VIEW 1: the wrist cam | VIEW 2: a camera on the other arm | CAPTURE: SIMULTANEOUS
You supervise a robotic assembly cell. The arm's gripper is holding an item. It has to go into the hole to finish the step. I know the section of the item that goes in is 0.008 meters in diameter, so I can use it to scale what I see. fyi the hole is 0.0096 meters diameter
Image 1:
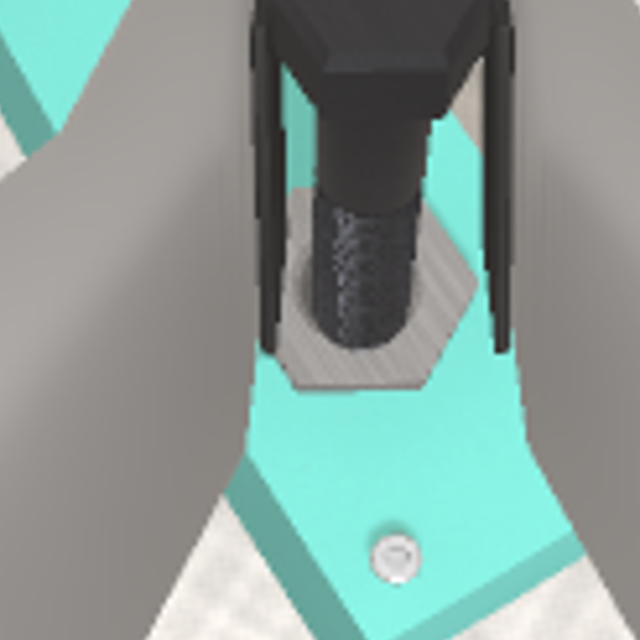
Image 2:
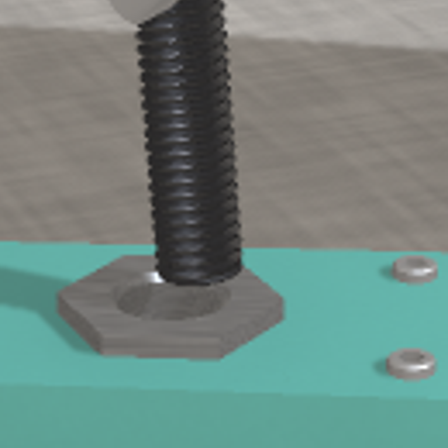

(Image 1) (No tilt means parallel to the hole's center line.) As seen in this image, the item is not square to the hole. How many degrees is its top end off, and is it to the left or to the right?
2 degrees, to the left
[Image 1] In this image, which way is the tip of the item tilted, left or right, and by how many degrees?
Right, 2 degrees
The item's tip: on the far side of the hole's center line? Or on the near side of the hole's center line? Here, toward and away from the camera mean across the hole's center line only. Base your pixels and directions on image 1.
near side
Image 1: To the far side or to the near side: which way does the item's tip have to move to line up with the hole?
far side
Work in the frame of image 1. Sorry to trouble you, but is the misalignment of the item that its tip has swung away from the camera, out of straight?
No
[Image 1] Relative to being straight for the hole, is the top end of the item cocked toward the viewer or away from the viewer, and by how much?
Away from the viewer, 3°
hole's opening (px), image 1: (357, 283)
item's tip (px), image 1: (360, 309)
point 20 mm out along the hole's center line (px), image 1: (371, 198)
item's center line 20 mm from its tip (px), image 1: (367, 208)
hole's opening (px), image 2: (169, 295)
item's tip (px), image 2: (200, 270)
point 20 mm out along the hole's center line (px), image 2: (167, 87)
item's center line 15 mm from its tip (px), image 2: (187, 112)
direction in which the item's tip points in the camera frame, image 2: [0.13, 0.91, 0.40]
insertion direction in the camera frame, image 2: [0.06, 0.90, 0.42]
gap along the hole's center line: 3.3 mm
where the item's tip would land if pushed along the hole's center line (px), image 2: (200, 303)
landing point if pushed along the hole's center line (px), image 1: (357, 321)
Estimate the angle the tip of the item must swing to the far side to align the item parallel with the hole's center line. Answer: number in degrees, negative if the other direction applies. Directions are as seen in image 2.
1
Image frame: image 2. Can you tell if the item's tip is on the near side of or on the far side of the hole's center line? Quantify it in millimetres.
2.0 mm to the near side
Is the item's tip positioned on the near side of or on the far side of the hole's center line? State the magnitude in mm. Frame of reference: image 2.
2.0 mm to the near side
